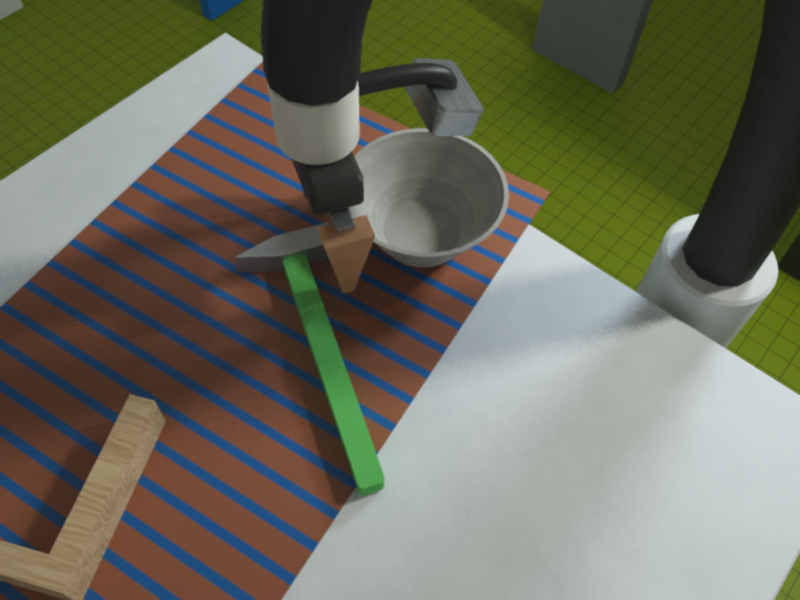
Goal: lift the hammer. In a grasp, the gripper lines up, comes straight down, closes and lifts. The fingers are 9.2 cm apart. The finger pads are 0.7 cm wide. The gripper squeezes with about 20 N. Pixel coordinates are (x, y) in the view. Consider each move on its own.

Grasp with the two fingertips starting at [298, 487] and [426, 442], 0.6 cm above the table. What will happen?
It swings in the fingers, since they grip too far from its center of mass.

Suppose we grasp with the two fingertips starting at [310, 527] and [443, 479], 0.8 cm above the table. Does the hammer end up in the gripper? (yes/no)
no

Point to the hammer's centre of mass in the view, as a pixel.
[299, 264]
